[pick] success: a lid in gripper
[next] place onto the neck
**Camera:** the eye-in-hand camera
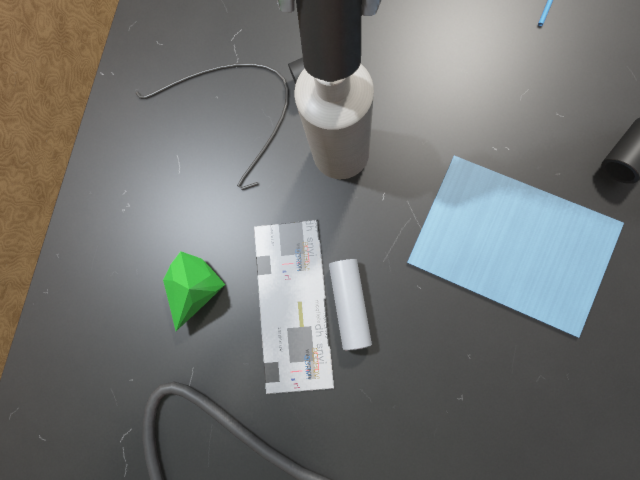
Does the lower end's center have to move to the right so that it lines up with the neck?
No

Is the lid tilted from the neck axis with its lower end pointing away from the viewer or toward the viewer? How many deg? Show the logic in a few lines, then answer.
Lower end at (332, 61)
20 mm back along its center line: (329, 6)
If it were straight, that would be at (328, 26)
The difference has a component of 22.3 px away from the viewer
At about 3.02 px/mm, that's 22.3 / 3.02 = 7.4 mm
Its upper end leans asin(7.4 / 20) = 22° that way, so its lower end points toward the viewer
Answer: Toward, 22°

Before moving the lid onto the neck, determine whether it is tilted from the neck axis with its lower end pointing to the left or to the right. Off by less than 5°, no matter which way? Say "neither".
neither

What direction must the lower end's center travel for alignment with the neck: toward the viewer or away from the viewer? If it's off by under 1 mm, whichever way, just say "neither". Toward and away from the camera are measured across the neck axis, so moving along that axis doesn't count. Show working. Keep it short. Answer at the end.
Lower end at (332, 61), neck at (330, 67)
Gap along the axis ≈ 15.2 mm
Pushed straight on, it lands at (334, 83)
Its miss has a component of 16.2 px toward the viewer
Scale that way ≈ 2.47 px/mm
Offset = 16.2 / 2.47 = 6.6 mm
Answer: Away

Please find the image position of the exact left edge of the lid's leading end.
(303, 64)

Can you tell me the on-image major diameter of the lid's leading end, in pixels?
57 px

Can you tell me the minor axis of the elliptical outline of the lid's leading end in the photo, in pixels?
38 px

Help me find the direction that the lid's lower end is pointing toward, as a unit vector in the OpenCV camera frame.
[0.07, 0.50, 0.86]

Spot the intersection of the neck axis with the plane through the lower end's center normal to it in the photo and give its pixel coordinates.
(328, 44)
